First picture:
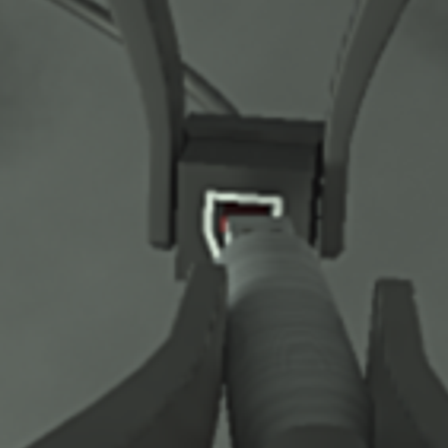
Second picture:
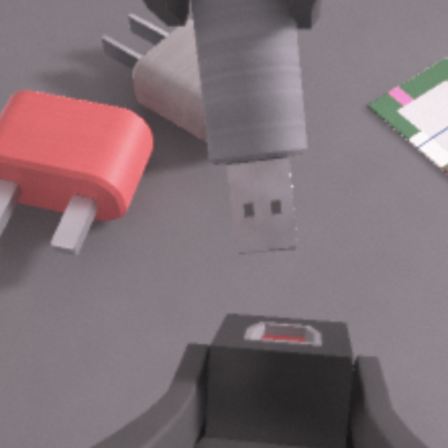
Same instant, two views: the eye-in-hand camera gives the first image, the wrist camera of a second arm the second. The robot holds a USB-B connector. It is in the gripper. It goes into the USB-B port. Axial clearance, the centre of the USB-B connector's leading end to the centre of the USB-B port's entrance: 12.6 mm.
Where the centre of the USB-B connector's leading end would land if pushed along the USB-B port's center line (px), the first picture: [263, 209]
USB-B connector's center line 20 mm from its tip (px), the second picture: [252, 97]
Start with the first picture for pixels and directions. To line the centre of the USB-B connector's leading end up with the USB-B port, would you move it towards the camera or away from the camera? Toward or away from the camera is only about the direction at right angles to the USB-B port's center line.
Away
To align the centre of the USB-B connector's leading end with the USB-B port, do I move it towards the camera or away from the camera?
Away
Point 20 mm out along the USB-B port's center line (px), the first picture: [228, 285]
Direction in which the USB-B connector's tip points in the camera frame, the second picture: [0.12, 0.98, 0.18]
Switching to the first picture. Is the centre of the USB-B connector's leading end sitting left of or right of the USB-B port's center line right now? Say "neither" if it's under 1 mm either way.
Right
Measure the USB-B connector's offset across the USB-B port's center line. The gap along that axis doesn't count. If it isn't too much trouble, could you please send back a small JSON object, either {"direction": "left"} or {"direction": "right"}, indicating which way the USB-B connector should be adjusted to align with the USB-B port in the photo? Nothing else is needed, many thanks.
{"direction": "left"}
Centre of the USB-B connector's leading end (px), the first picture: [256, 241]
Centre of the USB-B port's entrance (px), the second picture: [283, 332]
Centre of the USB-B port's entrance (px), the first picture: [242, 227]
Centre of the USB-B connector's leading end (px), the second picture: [268, 248]
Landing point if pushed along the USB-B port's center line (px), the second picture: [262, 337]
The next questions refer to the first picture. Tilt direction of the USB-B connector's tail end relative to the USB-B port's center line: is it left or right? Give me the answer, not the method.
Right
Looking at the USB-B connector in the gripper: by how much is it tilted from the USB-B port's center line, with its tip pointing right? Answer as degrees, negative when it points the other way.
-9
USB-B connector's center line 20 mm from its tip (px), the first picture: [273, 310]
